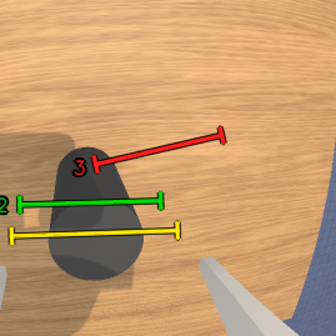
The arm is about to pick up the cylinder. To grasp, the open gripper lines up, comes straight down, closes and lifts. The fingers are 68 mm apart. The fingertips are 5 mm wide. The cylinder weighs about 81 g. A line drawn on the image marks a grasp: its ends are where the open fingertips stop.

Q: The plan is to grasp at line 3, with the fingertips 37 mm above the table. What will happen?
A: A finger hits the cylinder on the way in.
